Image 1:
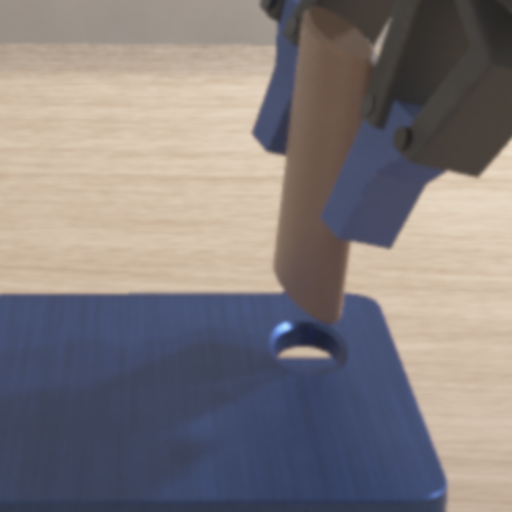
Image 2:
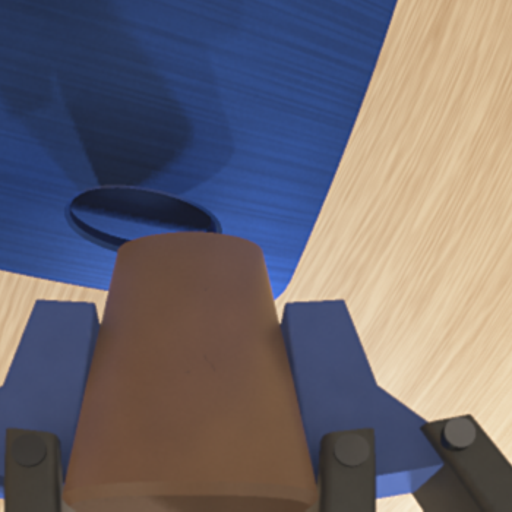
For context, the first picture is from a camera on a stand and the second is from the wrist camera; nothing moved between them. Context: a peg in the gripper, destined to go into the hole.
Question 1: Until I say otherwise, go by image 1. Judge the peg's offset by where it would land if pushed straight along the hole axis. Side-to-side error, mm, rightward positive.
-0.8 mm
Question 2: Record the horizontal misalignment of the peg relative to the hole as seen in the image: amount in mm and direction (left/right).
0.8 mm left
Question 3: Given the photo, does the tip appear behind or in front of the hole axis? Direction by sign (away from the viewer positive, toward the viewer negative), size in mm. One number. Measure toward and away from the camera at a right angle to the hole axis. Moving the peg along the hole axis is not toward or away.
7.7
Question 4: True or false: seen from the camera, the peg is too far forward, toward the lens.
False
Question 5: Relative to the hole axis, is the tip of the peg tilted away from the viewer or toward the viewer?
away
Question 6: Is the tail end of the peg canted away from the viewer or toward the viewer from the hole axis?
toward
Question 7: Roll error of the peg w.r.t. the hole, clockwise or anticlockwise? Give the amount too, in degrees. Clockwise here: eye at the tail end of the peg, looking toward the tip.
anticlockwise, 19°
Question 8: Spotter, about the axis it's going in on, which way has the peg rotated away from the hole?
Counterclockwise
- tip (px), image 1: (305, 292)
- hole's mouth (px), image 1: (308, 346)
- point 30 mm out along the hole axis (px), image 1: (310, 209)
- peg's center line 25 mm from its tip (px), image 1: (319, 189)
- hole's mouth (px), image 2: (146, 224)
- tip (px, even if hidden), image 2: (190, 251)
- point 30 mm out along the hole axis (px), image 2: (176, 303)
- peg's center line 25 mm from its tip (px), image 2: (190, 328)
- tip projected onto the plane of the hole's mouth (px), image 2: (179, 230)
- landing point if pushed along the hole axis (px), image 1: (305, 335)
